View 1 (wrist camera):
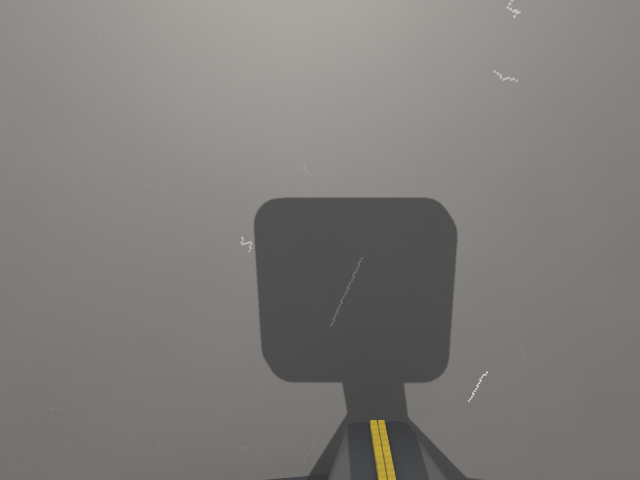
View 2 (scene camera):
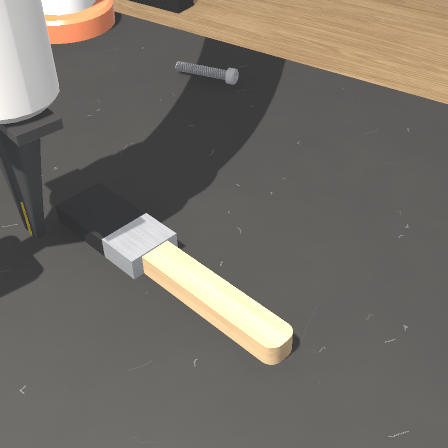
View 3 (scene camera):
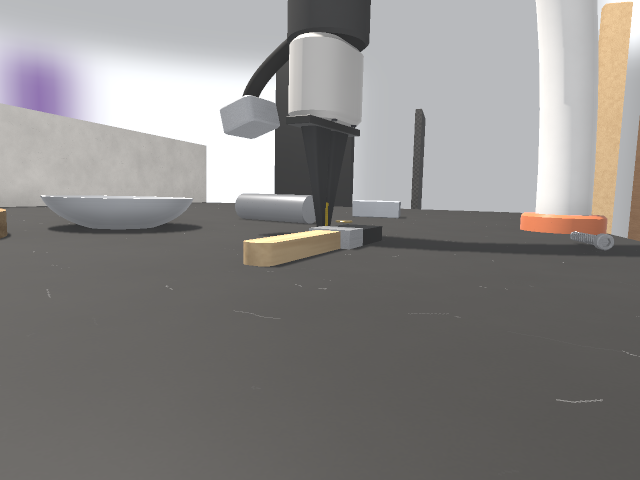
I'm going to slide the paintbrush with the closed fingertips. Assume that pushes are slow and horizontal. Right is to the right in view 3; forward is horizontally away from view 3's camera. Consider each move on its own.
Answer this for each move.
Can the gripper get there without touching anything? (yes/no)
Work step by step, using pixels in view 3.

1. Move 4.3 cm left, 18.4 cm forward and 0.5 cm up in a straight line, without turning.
Path of the gripper's tip: (323, 228) to (289, 211)
Height above the table: 0.8 cm to 1.3 cm
After 15.0 cm, a finger hits the solid steel rod at (300, 204).
Answer: no

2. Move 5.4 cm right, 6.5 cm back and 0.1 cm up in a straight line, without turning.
Path of the gripper's tip: (323, 228) to (399, 236)
Height above the table: 0.8 cm to 0.9 cm
After 1.8 cm, a finger hits the paintbrush at (343, 224).
Answer: no

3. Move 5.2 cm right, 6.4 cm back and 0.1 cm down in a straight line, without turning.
Path of the gripper's tip: (323, 228) to (395, 238)
Height above the table: 0.8 cm to 0.7 cm
After 1.8 cm, a finger hits the paintbrush at (343, 224).
Answer: no
